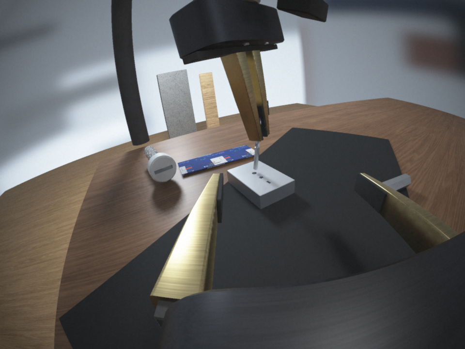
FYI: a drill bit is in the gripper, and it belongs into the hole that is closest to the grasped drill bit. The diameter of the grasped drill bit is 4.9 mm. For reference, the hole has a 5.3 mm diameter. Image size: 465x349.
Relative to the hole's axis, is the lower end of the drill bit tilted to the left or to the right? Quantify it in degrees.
8.4 degrees left

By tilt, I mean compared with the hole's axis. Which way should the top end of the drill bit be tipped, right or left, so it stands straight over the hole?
It should be tipped left.

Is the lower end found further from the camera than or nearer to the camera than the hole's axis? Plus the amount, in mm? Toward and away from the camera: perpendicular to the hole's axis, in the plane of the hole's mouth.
Unclear from this view: somewhere between 5.0 mm nearer and 5.0 mm further. I'd look again from closer, or from another side.

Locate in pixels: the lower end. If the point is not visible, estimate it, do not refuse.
(255, 169)

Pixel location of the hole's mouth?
(254, 173)

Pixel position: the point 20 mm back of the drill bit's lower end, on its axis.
(256, 152)

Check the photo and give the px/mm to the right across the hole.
0.9

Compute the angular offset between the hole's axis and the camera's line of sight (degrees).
62.2

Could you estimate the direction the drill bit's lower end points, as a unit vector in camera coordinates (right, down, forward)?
[-0.03, 0.92, 0.39]

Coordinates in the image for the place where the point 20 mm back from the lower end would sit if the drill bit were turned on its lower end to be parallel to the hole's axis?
(254, 152)

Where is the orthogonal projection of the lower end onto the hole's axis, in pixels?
(254, 170)

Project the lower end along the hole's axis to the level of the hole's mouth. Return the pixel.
(255, 171)
